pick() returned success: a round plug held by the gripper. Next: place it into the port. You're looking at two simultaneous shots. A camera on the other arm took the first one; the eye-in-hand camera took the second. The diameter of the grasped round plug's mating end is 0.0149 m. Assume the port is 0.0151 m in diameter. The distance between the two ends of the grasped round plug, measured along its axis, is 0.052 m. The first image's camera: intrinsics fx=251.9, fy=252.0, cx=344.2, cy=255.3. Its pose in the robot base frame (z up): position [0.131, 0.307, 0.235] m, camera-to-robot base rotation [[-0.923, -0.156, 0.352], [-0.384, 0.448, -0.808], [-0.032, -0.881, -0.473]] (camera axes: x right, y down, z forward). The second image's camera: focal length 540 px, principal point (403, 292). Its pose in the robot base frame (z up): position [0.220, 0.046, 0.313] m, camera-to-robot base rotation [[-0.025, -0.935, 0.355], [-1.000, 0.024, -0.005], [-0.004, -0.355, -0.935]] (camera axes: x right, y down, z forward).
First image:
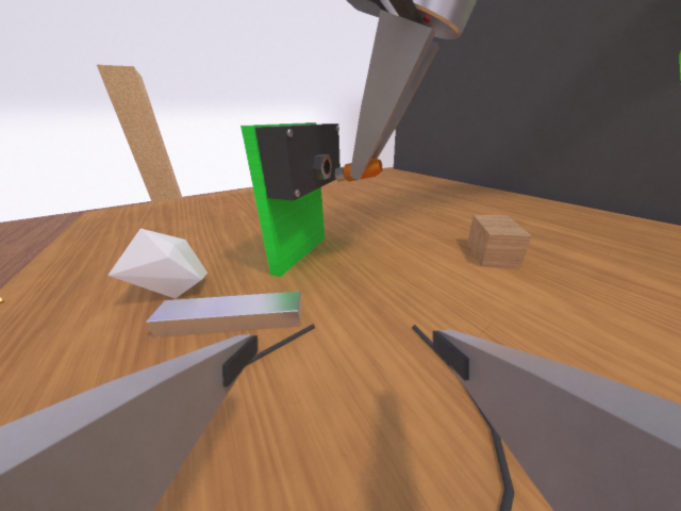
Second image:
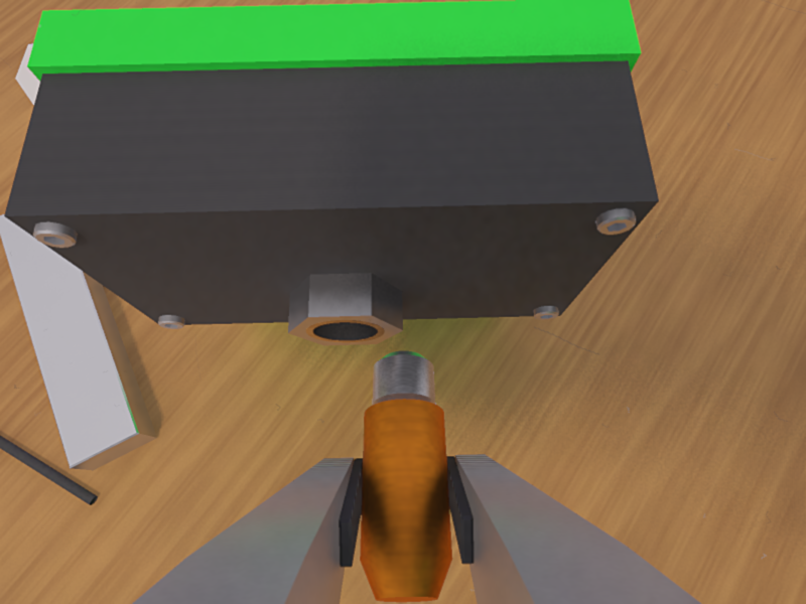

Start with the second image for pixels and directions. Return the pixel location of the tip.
(403, 360)

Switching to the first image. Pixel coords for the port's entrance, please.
(326, 167)

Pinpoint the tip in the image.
(336, 175)

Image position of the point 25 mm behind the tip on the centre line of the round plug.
(357, 170)

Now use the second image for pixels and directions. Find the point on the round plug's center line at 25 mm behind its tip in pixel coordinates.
(404, 462)

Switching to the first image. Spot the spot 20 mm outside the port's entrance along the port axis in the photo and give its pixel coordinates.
(344, 167)

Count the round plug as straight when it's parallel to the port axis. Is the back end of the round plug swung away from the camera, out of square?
No

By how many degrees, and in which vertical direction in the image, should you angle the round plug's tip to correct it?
13° up

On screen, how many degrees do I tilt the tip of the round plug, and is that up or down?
13°, up

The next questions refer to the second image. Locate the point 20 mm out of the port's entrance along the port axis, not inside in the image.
(344, 419)

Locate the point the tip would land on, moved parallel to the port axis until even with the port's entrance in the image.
(402, 342)

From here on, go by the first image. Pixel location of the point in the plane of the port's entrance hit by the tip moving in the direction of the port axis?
(332, 175)

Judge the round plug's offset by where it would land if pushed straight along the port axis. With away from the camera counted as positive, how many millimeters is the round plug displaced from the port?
15.0 mm

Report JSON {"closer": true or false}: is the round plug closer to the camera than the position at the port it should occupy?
{"closer": false}

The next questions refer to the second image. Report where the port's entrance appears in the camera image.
(345, 331)

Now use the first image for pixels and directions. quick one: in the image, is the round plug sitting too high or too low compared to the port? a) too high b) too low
b

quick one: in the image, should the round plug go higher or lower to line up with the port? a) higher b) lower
a

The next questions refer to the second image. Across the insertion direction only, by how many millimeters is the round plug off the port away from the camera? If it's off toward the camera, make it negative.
+10.1 mm

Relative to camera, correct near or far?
Near

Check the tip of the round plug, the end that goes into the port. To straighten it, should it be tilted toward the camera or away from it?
Toward the camera

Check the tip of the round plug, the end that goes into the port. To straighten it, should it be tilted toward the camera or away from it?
Toward the camera
